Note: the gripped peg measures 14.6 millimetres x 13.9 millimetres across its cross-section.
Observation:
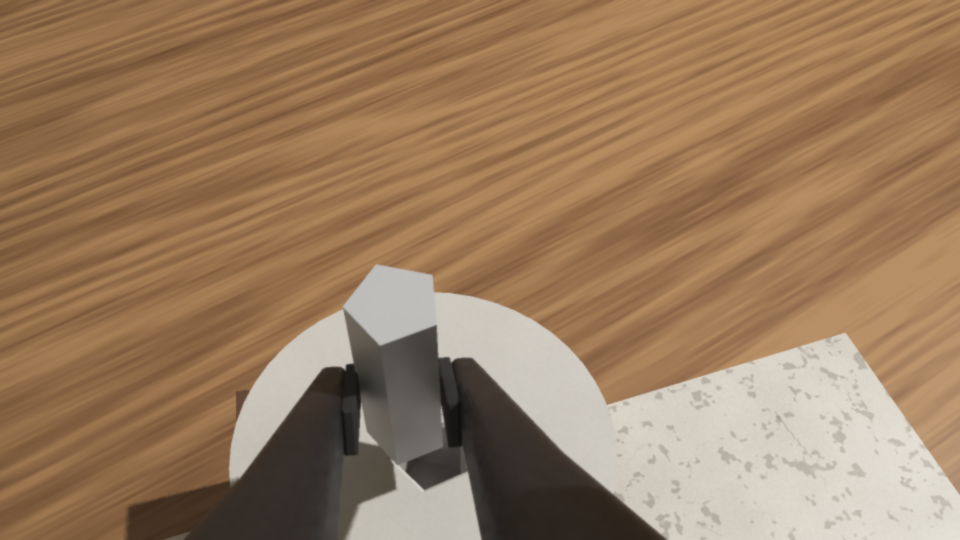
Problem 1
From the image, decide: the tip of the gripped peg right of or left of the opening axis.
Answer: Left
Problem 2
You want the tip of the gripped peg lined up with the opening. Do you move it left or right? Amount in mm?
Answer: 4.4 mm right
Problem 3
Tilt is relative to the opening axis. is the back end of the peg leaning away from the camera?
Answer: no
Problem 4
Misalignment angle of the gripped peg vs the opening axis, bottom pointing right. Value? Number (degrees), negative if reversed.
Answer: 1
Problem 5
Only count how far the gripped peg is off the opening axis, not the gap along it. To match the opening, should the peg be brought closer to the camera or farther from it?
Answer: Farther
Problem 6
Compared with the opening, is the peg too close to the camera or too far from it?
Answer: Too close
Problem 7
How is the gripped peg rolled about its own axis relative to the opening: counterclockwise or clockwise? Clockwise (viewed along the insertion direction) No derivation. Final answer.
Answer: Clockwise
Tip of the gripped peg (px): [407, 427]
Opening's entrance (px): [432, 452]
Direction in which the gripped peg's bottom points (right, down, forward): [-0.02, 0.57, 0.82]
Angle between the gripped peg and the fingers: 47 degrees
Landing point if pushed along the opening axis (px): [409, 456]
